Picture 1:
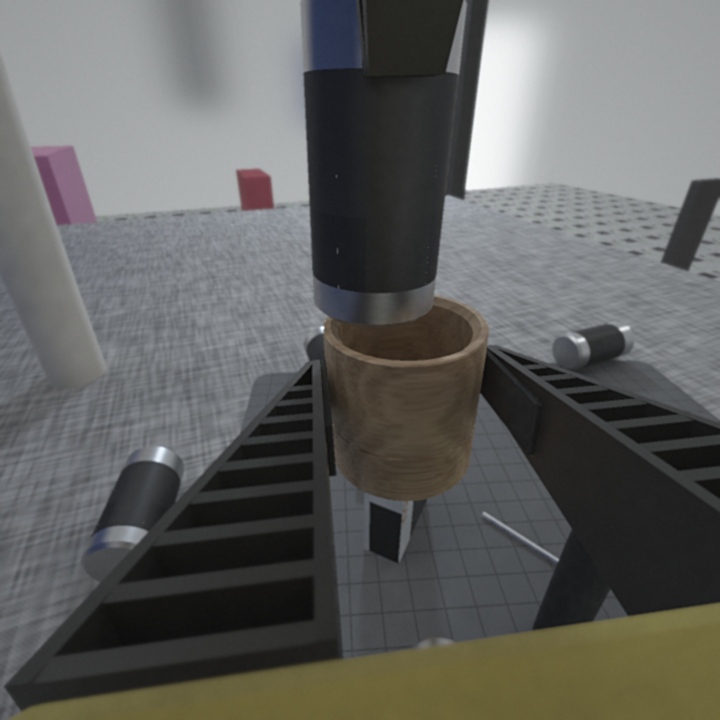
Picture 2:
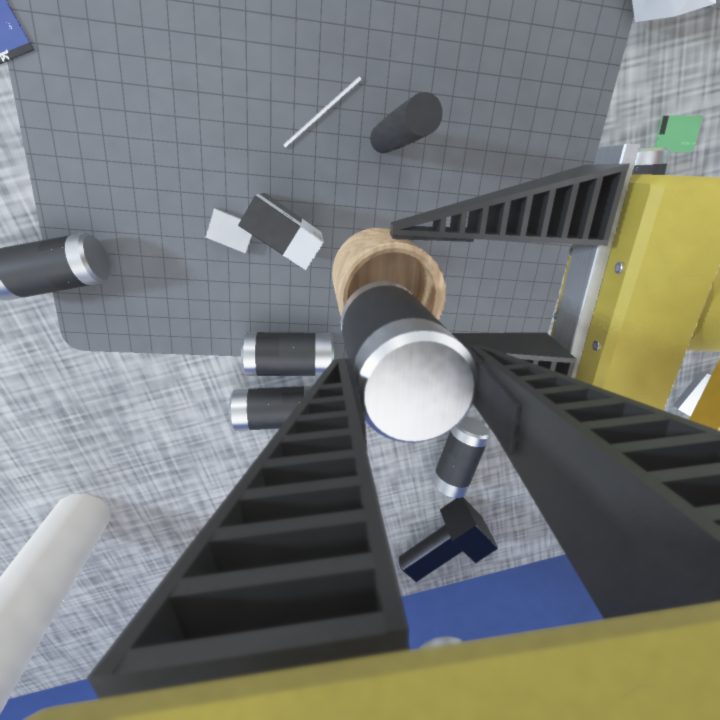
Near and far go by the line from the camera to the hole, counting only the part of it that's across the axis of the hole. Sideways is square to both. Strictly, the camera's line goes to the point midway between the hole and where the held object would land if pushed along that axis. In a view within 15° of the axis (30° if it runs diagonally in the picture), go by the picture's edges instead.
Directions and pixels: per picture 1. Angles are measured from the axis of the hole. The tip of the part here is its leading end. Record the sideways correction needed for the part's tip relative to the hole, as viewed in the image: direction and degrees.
Right, 2°
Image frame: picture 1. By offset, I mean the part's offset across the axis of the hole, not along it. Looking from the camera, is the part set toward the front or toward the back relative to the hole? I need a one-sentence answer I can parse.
It is set toward the back.
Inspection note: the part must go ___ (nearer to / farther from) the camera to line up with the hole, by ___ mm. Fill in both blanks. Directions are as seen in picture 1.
Nearer to, 3.8 mm
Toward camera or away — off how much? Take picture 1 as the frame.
3.8 mm away from the camera.
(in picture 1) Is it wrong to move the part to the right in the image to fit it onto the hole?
No
